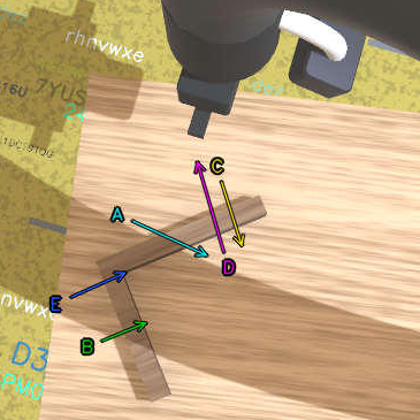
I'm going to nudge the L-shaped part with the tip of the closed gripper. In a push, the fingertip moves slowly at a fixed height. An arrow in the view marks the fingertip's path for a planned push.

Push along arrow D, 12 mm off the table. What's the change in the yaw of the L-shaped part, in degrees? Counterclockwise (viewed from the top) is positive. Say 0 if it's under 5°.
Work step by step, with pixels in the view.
The push goes from [223, 252] to [197, 162].
In the view, it goes mostly up.
The center of mass is at [163, 279].
The push's line passes right of the center of mass.
Pushing up, right of the center of mass, turns it counterclockwise.
Answer: 35
